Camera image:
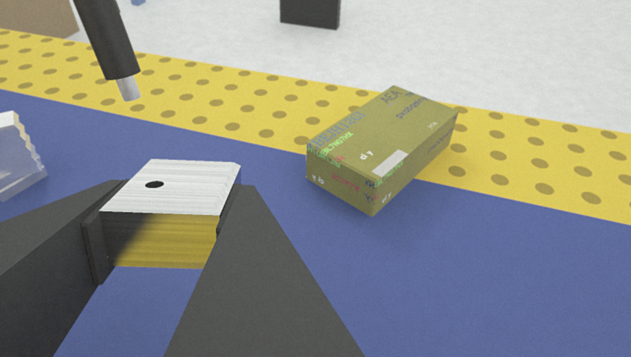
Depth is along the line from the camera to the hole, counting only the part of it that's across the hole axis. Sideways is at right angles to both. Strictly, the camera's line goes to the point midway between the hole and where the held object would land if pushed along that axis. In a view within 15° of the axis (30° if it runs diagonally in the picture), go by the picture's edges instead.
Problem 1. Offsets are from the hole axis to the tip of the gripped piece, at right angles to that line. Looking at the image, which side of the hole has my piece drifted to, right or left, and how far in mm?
Left, 2.4 mm

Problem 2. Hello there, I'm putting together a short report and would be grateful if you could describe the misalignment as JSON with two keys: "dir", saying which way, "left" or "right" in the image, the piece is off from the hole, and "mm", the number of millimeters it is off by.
{"dir": "left", "mm": 2.4}

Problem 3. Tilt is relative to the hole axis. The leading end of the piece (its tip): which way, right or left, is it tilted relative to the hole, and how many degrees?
Right, 13°

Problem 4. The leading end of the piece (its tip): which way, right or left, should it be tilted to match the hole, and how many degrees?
Left, 13°

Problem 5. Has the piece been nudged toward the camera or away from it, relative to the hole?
Away from it

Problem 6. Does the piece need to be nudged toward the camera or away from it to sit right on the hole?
Toward it

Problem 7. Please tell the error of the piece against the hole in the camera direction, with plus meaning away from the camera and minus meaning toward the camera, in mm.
+2.6 mm
